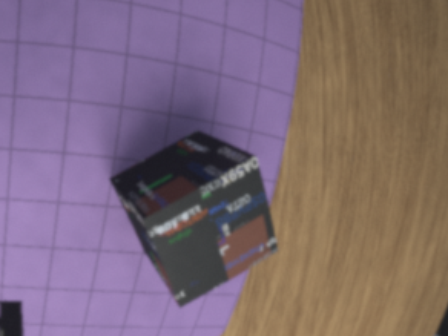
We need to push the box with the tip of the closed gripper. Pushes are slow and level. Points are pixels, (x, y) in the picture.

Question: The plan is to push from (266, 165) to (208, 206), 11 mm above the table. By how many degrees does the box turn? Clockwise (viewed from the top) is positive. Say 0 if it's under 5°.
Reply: 27
